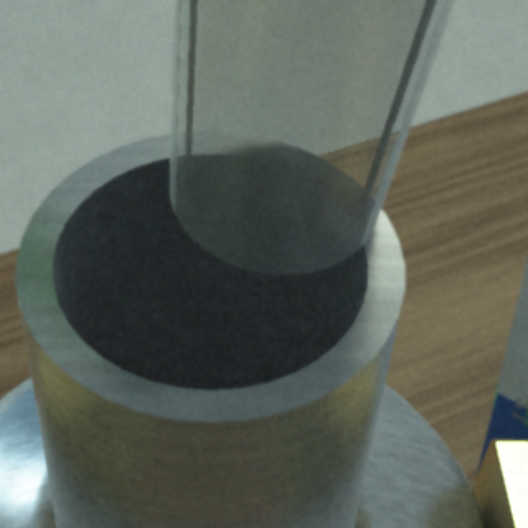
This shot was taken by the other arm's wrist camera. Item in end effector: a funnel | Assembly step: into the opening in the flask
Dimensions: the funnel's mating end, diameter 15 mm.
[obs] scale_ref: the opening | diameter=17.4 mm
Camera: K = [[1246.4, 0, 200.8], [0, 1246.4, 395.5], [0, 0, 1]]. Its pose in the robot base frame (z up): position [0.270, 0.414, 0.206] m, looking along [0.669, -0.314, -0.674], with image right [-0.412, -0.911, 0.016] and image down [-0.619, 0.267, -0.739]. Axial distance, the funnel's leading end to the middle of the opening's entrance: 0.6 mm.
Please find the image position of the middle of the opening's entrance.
[210, 263]

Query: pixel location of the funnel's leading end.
[274, 193]

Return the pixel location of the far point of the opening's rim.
[218, 154]

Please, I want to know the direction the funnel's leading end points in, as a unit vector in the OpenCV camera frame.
[-0.08, 0.55, 0.83]

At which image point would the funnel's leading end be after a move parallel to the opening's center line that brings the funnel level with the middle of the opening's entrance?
[274, 201]

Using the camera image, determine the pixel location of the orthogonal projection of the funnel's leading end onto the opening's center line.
[210, 255]

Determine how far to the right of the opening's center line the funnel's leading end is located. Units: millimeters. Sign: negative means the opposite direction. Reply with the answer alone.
3

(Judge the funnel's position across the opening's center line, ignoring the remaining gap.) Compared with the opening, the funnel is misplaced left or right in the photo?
Right

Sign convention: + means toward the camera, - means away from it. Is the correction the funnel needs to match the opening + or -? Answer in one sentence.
The correction is +.

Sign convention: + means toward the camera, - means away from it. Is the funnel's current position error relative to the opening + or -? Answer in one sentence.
The error is -.

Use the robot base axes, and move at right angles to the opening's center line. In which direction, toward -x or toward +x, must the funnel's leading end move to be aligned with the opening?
-x

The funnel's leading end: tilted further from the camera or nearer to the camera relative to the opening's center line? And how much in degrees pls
further, 2.2°

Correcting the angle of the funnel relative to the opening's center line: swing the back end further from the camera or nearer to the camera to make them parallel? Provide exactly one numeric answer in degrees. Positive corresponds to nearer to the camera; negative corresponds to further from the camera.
-2.2

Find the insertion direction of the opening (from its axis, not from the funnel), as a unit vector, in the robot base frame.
[0.18, -0.09, -0.98]

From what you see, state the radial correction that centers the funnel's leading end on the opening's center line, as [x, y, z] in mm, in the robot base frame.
[-2.8, 5.3, -1.0]

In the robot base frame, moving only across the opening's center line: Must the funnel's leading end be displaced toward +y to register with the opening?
yes

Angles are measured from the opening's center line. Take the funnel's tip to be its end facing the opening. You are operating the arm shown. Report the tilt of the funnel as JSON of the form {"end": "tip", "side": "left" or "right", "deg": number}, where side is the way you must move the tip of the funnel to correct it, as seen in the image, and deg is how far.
{"end": "tip", "side": "right", "deg": 4.1}

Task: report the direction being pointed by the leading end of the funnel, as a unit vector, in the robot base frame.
[0.24, -0.04, -0.97]
